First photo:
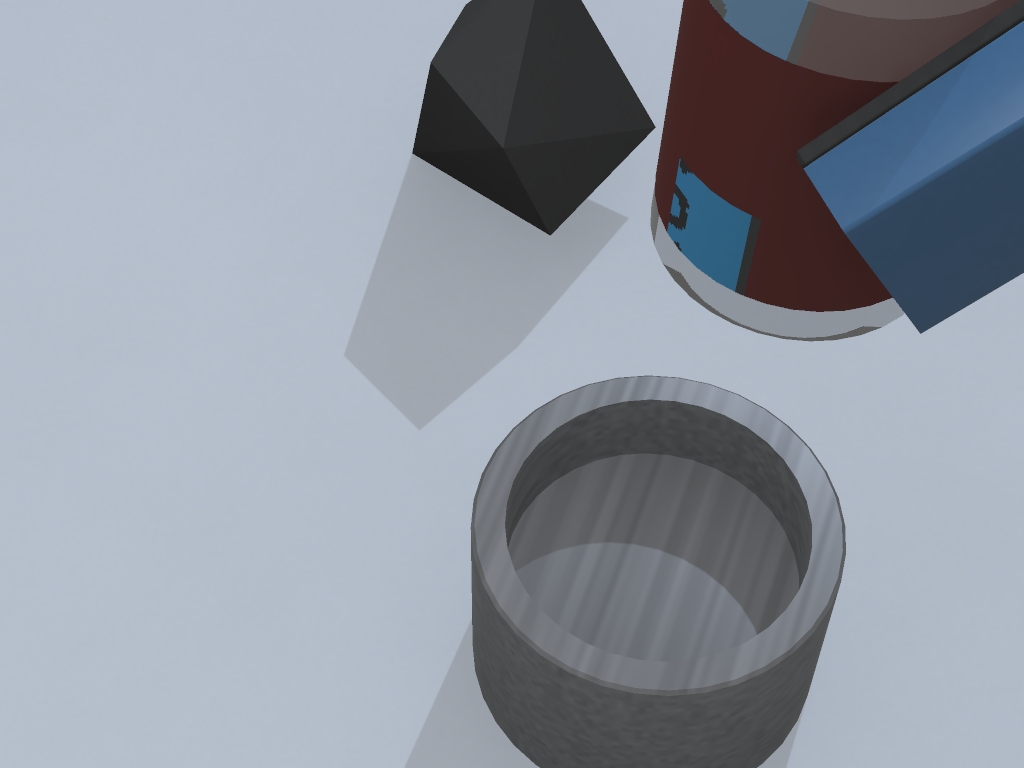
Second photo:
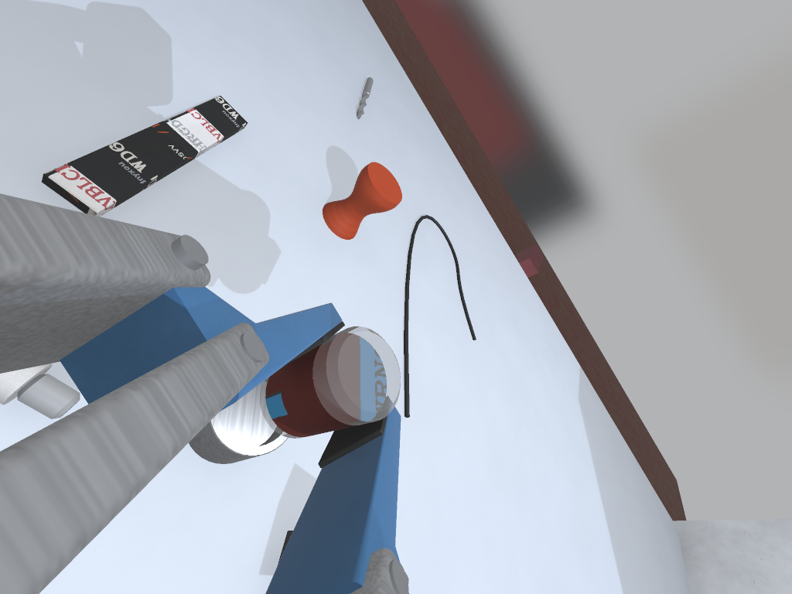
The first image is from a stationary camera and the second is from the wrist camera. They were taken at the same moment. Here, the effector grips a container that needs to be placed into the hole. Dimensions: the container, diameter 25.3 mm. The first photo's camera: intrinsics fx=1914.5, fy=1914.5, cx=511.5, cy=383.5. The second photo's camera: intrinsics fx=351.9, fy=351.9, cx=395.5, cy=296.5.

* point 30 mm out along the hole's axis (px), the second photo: (297, 388)
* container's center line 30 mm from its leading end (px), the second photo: (349, 377)

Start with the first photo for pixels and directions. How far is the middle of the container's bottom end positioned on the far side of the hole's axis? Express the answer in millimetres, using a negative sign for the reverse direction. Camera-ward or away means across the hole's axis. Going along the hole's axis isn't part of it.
5.6

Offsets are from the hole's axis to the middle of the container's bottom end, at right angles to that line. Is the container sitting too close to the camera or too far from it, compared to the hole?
Too far
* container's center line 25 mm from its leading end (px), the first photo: (843, 29)
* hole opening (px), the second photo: (257, 405)
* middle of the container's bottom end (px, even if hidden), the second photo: (294, 398)
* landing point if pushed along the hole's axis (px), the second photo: (238, 421)
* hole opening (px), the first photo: (658, 524)

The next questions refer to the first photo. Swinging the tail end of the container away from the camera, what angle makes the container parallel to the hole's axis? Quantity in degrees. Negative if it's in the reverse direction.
-2

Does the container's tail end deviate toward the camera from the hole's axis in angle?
no
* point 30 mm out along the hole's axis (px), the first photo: (681, 350)

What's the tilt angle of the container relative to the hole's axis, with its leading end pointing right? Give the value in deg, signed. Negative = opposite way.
-2

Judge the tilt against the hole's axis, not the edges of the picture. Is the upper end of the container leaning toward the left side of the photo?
No

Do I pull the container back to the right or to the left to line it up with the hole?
left

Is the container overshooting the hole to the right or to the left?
right
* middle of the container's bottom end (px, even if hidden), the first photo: (790, 244)
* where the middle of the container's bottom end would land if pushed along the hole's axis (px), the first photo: (741, 492)

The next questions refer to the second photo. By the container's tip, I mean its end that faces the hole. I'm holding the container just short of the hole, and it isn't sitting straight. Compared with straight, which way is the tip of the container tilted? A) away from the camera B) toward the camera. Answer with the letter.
A

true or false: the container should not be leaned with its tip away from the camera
true
